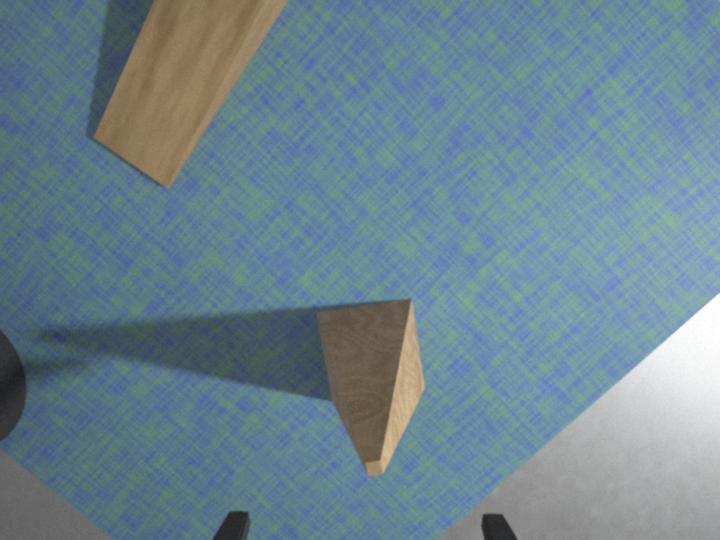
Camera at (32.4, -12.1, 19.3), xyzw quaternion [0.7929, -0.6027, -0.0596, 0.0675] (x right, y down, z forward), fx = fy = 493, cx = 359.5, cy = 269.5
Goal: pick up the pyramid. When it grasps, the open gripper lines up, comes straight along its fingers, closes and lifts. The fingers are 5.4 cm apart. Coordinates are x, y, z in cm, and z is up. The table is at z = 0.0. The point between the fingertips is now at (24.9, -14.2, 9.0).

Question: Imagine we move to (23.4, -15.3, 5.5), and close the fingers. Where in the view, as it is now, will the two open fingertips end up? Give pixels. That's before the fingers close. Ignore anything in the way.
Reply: (298, 490) and (473, 491)

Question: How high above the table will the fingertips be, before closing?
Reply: 5.5 cm

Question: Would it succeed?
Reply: No.
